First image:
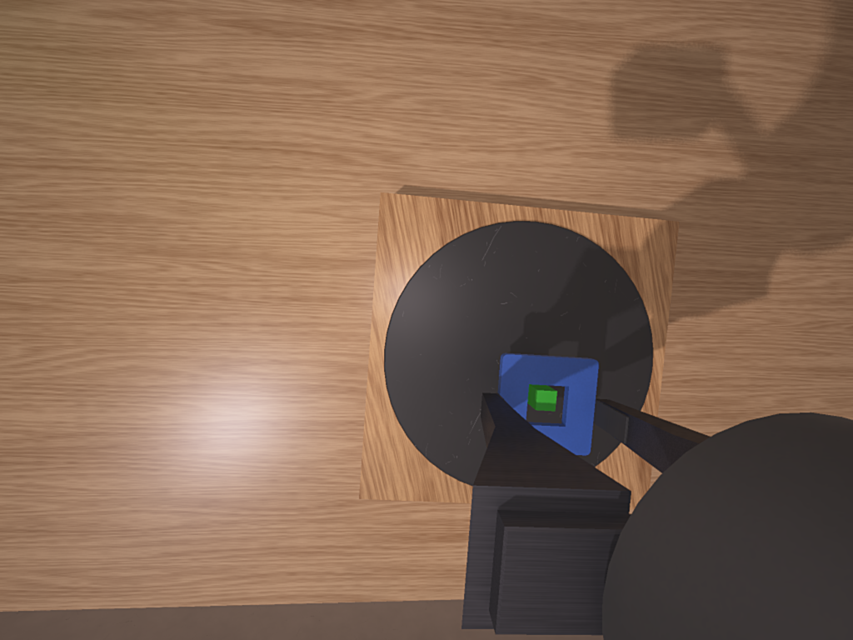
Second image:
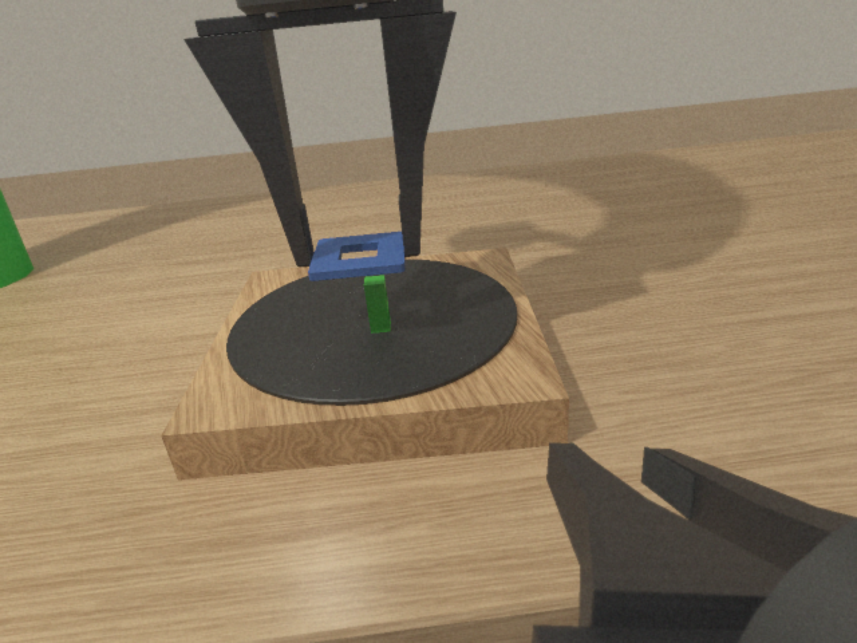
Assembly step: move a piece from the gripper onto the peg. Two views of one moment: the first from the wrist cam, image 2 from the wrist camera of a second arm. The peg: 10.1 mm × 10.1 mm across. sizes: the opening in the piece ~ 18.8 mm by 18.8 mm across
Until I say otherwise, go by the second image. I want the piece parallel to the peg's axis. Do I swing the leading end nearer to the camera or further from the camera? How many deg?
0°
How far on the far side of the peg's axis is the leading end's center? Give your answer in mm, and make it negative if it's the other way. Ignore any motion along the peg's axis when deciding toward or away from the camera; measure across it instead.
2
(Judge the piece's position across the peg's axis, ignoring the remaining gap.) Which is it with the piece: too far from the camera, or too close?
Too far from the camera, 2 mm.
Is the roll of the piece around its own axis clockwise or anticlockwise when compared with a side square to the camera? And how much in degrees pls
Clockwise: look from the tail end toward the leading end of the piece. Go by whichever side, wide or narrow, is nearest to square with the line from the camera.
Clockwise, 7°
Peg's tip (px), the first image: (546, 400)
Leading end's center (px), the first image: (543, 402)
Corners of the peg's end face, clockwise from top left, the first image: (537, 390), (557, 391), (555, 411), (535, 410)
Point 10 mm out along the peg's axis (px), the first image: (554, 406)
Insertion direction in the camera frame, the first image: [-0.07, -0.06, 1.00]
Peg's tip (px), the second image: (374, 280)
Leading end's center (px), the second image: (359, 258)
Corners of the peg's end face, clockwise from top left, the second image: (364, 276), (384, 275), (383, 283), (363, 285)
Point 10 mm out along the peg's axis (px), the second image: (371, 261)
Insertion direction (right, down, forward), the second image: [0.09, 0.88, 0.48]
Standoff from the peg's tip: 11 mm
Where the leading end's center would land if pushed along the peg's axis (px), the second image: (363, 279)
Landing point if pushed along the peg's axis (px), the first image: (535, 396)
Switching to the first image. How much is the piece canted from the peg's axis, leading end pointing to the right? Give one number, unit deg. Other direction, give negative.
0
